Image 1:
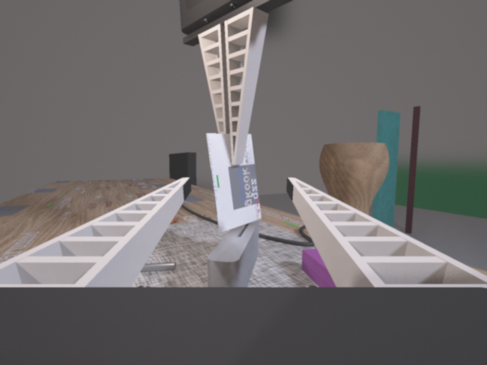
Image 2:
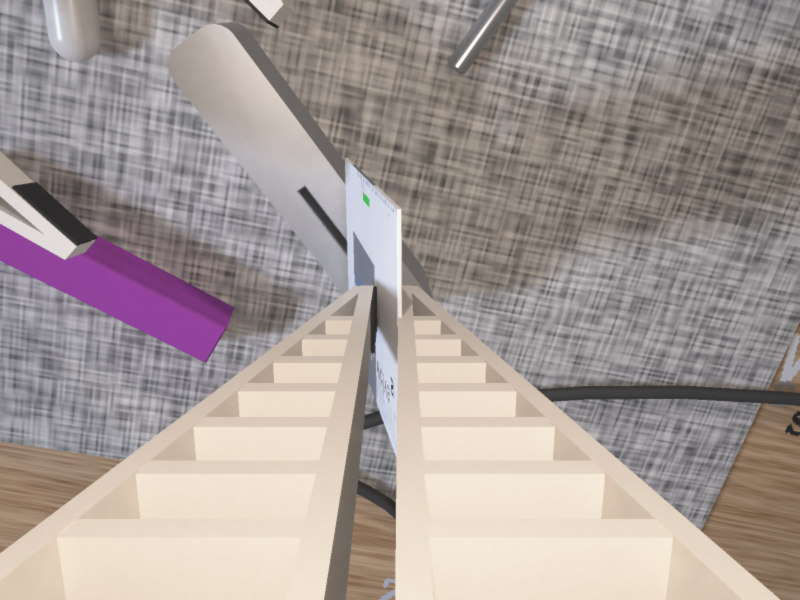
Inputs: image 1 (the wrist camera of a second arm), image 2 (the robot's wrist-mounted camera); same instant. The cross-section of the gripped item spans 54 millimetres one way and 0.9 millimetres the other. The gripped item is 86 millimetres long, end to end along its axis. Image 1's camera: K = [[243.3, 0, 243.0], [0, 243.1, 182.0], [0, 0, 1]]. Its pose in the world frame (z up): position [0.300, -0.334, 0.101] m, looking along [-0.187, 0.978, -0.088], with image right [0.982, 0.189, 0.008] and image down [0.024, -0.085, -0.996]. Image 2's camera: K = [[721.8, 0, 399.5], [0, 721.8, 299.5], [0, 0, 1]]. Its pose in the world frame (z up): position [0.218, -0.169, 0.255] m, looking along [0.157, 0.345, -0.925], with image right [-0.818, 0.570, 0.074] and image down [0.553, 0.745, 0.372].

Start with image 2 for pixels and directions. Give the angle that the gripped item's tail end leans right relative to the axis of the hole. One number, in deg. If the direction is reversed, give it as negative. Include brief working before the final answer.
Tip at (348, 246)
50 mm back along its center line: (372, 292)
If it were straight, that would be at (350, 307)
The difference has a component of 23.2 px right
At about 4.08 px/mm, that's 23.2 / 4.08 = 5.7 mm
Its tail end leans asin(5.7 / 50) = 7° that way, so its tip points left
Answer: 7
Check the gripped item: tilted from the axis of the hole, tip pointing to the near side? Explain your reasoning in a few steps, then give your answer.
Tip at (348, 246)
50 mm back along its center line: (372, 292)
If it were straight, that would be at (350, 307)
The difference has a component of 13.8 px to the near side
At about 3.78 px/mm, that's 13.8 / 3.78 = 3.7 mm
Its tail end leans asin(3.7 / 50) = 4° that way, so its tip points to the far side
Answer: No
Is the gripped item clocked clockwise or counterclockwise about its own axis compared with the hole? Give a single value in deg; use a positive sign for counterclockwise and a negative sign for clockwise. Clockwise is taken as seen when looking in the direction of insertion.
-35
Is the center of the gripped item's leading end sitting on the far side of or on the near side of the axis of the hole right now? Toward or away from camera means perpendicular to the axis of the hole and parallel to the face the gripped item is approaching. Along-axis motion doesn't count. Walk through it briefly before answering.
Image 2: tip at (348, 246), hole at (355, 259)
Image 1: tip at (242, 225), hole at (244, 228)
Let g be the gap along the axis, d the offset away from image 2's camera, and s the offset to the right in image 2
s ≈ -2.0 mm
In image 2 it looks -4.1 mm out along the axis: 0.32 g + 0.95 d + 0.01 s = -4.1
In image 1 it looks 2.6 mm out along the axis: 0.96 g + 0.19 d + 0.19 s = 2.6
Solving: g = 4.2 mm, d = -5.7 mm
Answer: Near side
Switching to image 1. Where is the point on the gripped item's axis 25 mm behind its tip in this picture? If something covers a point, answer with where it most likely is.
(238, 199)
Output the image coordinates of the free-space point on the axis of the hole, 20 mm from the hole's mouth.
(244, 207)
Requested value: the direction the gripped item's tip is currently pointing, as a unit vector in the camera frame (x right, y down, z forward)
[0.12, 0.99, 0.06]
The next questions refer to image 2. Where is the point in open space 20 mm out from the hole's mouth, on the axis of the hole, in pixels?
(356, 280)
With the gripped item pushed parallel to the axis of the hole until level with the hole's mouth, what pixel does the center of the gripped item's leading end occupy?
(348, 242)
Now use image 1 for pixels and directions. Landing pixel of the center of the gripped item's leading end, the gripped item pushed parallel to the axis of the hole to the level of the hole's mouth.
(241, 229)
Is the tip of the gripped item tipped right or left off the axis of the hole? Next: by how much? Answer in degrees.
Right, 8°
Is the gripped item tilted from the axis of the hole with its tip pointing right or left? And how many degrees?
Right, 8°
